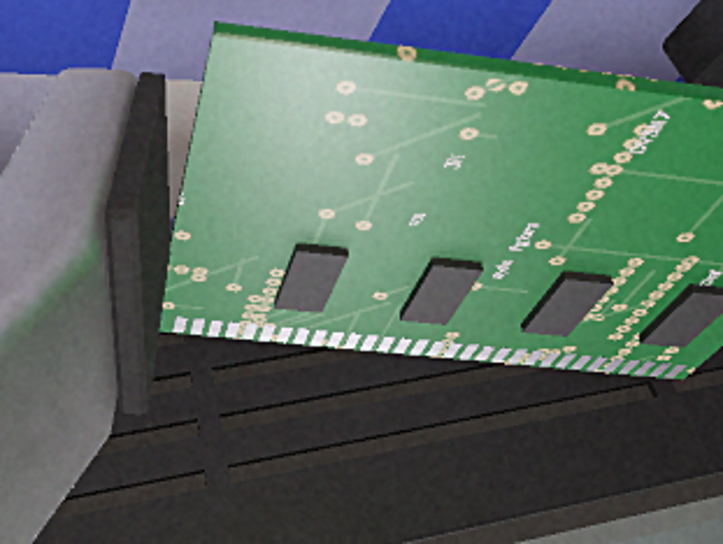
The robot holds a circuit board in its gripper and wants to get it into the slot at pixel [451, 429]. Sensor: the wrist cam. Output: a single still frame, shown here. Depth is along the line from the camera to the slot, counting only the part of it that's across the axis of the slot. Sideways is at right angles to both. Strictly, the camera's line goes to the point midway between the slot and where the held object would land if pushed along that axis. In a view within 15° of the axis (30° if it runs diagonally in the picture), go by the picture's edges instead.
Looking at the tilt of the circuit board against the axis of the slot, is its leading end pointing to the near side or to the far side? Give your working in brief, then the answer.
Leading end at (425, 350)
30 mm back along its center line: (518, 212)
If it were straight, that would be at (486, 217)
The difference has a component of 20.7 px to the far side
At about 8.49 px/mm, that's 20.7 / 8.49 = 2.4 mm
Its back end leans asin(2.4 / 30) = 5° that way, so its leading end points to the near side
Answer: Near side
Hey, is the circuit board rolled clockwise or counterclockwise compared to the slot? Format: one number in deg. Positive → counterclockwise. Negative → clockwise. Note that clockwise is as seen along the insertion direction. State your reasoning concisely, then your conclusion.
Across its leading end, its midline runs from (163, 325) to (670, 373)
Matched to the slot, that would run from (164, 385) to (648, 320)
So it's rolled about 12° clockwise
Answer: -12
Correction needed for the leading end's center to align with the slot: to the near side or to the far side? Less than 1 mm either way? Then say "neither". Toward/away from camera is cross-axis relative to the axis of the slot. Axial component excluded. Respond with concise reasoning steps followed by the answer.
Leading end at (425, 350), slot at (451, 429)
Gap along the axis ≈ 30.7 mm
Pushed straight in, it lands at (383, 441)
Its miss has a component of 48.9 px to the near side
Scale that way ≈ 6.77 px/mm
Offset = 48.9 / 6.77 = 7.2 mm
Answer: Far side
